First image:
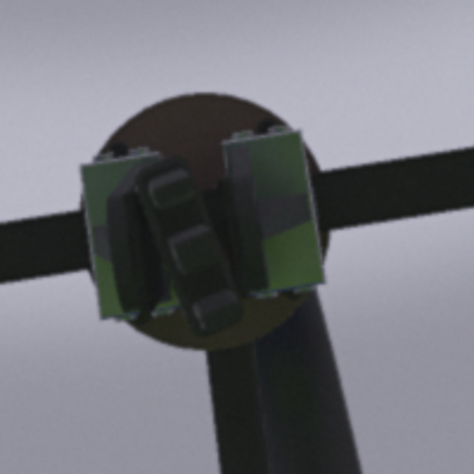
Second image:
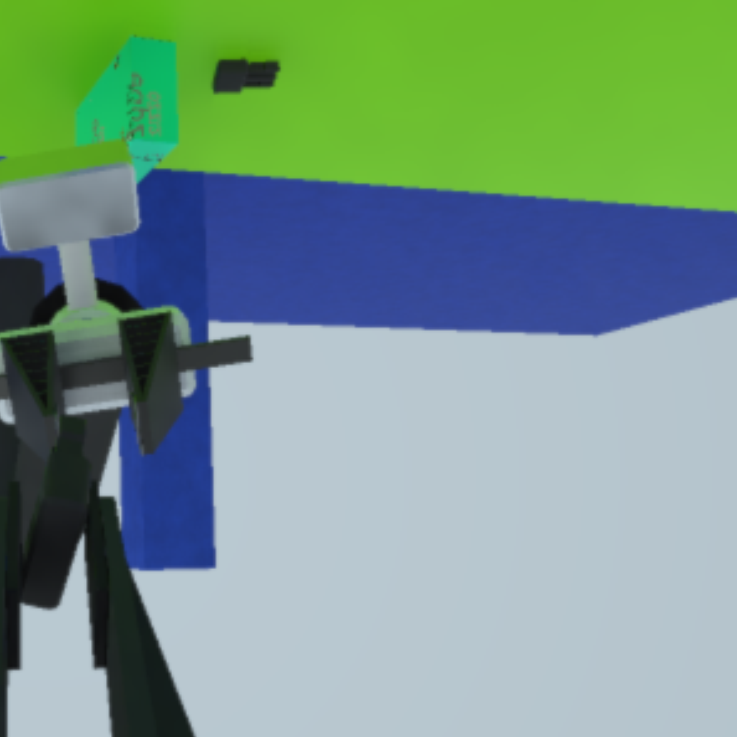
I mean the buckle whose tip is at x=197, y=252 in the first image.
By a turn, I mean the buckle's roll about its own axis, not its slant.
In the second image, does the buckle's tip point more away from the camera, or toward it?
Away
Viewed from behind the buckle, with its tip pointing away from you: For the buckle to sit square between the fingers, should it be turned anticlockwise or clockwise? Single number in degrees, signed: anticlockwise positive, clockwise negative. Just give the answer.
+12.7
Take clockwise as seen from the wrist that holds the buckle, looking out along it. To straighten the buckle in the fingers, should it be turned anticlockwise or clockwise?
Anticlockwise
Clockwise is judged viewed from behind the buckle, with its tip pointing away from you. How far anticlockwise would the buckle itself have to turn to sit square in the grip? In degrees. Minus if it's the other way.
+12.7
